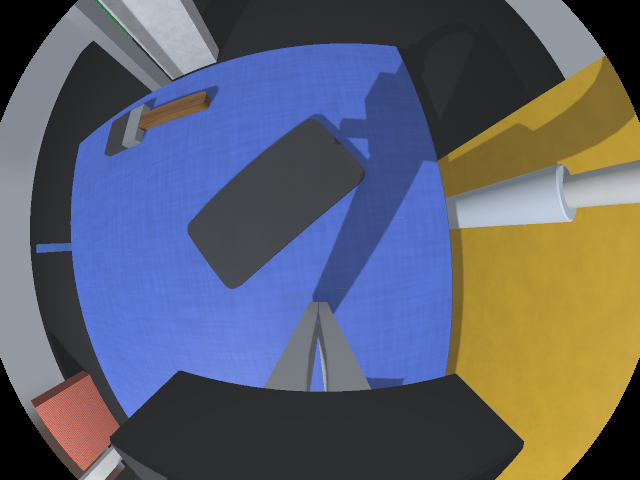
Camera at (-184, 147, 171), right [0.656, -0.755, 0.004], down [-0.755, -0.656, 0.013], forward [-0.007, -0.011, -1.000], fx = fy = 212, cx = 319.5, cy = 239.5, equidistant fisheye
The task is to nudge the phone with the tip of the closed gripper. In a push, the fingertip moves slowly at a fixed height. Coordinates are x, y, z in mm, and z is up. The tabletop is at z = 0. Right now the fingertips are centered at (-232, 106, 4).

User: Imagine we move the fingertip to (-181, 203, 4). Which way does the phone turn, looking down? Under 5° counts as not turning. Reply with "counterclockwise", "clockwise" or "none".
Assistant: none
